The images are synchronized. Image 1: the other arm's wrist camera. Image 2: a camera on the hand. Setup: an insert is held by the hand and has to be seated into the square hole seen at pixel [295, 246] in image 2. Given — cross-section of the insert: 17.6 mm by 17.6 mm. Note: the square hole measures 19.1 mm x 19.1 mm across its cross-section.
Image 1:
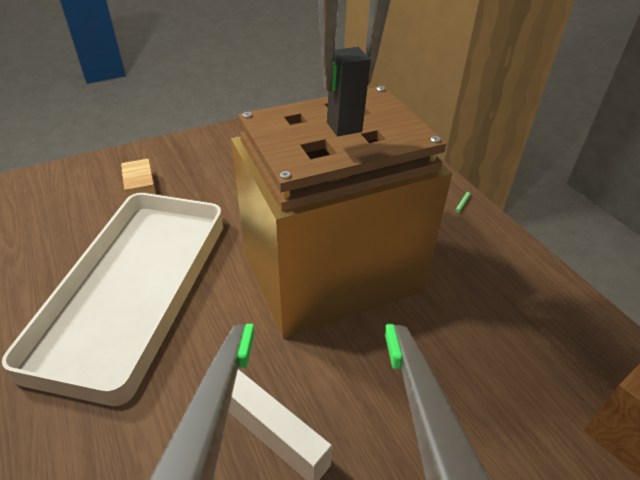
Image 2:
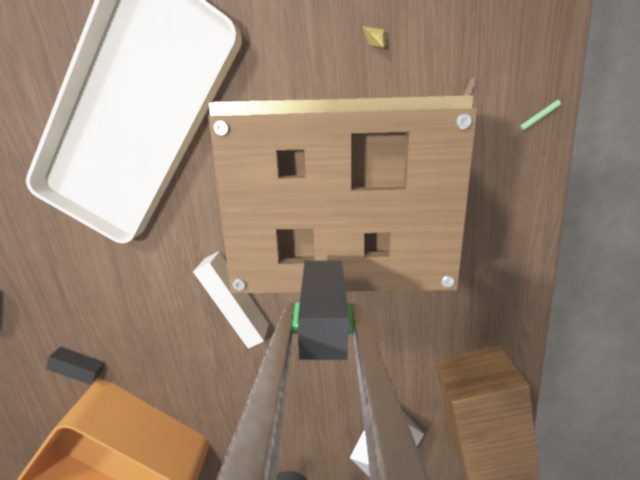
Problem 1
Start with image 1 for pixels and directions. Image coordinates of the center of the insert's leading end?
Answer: [344, 127]

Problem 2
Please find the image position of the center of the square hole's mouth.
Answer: [318, 149]

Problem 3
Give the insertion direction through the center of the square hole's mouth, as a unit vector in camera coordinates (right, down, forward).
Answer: [-0.02, 0.73, 0.69]

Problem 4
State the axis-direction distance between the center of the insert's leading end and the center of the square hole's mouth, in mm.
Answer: 18 mm

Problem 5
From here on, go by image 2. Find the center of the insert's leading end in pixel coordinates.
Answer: [323, 277]

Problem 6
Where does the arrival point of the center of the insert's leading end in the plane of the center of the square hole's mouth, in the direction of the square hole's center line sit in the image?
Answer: [323, 262]

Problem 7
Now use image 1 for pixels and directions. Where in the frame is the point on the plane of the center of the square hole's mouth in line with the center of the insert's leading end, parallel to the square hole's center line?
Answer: [343, 151]

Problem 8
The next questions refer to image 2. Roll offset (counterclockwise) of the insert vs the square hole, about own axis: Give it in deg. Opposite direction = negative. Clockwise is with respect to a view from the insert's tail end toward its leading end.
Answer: -1.9

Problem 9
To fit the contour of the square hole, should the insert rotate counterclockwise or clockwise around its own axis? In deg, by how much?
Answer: Counterclockwise, 1.9°

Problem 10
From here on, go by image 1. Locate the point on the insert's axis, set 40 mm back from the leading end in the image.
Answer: [349, 68]

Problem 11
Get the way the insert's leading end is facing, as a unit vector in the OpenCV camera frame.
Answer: [-0.04, 0.72, 0.70]

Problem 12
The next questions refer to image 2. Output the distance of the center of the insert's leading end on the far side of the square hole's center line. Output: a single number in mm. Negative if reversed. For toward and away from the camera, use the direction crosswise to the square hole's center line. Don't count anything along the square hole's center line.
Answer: 6

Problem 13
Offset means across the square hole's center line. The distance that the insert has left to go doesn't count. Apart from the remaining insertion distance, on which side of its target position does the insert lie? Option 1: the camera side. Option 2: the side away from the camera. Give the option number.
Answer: 2

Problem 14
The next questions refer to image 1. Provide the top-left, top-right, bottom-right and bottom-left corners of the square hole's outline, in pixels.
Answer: [299, 144], [325, 139], [337, 153], [310, 159]

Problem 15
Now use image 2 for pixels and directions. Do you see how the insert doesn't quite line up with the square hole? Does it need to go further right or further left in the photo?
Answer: It needs to go further left.

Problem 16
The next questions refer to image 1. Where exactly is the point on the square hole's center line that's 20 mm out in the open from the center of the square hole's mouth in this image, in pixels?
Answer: [318, 122]

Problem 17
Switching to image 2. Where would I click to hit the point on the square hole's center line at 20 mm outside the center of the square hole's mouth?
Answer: [291, 261]
